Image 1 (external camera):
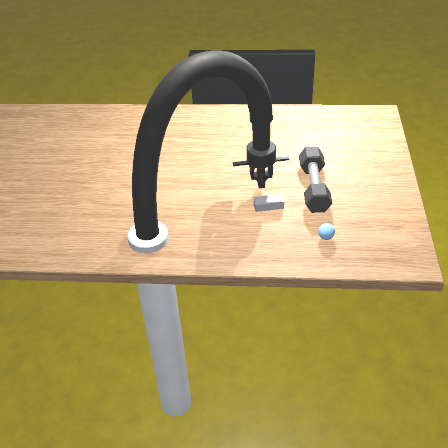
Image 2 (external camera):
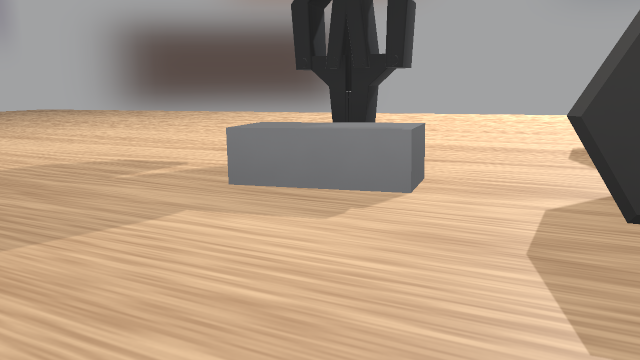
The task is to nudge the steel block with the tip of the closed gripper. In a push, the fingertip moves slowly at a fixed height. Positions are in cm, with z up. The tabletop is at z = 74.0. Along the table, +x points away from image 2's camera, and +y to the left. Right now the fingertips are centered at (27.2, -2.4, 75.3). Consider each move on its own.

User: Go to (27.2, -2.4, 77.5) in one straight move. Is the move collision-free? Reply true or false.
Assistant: true

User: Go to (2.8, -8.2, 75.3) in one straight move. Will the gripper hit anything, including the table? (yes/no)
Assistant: yes

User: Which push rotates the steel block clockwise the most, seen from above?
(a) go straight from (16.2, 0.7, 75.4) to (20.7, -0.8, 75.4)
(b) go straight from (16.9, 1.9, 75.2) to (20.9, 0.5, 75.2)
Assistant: (b)

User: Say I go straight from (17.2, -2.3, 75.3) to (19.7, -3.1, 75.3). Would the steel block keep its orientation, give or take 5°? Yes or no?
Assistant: No

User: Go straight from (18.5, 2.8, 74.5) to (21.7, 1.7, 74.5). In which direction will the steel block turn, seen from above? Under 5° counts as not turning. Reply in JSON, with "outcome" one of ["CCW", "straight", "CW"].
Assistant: {"outcome": "CW"}

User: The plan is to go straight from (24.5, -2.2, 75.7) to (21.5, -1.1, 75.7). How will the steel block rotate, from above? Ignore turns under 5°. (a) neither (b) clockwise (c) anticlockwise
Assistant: a
